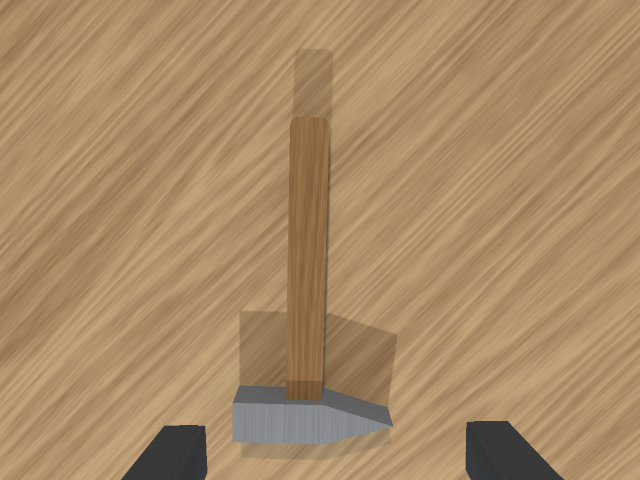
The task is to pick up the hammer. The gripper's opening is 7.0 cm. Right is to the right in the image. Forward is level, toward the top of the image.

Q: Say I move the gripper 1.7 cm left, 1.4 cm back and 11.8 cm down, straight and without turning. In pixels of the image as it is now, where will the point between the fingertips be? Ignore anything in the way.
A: (296, 348)

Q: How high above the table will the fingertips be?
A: 2.8 cm

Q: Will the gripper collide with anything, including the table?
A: No
